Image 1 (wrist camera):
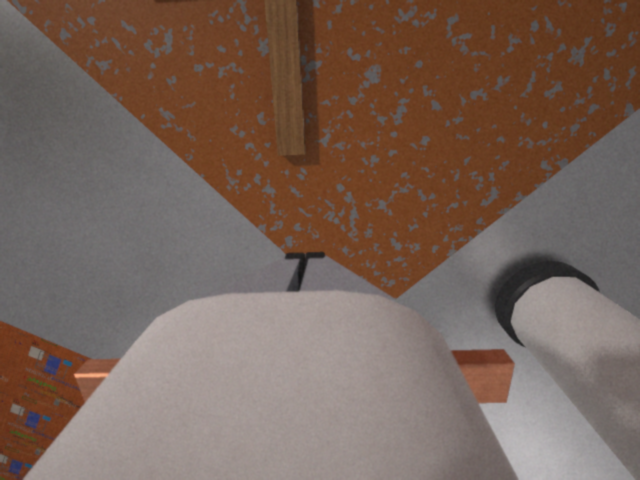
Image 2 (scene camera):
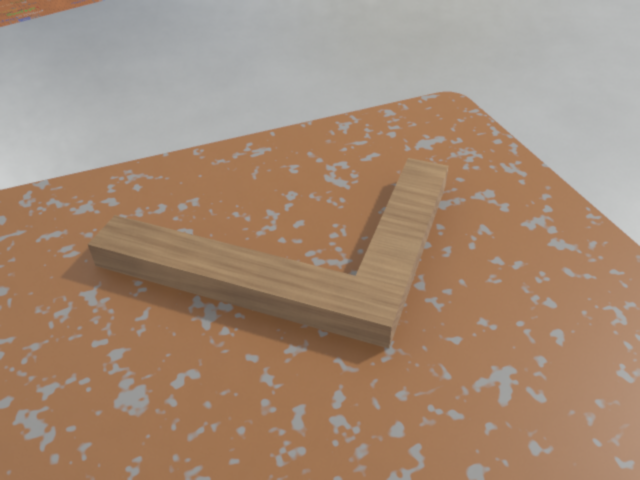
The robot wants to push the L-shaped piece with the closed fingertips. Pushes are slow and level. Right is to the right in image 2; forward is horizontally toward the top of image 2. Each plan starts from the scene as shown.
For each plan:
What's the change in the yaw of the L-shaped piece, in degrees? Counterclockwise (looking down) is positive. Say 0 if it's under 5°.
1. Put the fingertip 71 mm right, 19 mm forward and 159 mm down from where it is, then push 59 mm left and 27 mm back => 14
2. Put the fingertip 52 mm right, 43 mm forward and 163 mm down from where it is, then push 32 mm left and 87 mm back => 30
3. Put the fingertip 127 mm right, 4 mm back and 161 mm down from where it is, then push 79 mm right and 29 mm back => 0
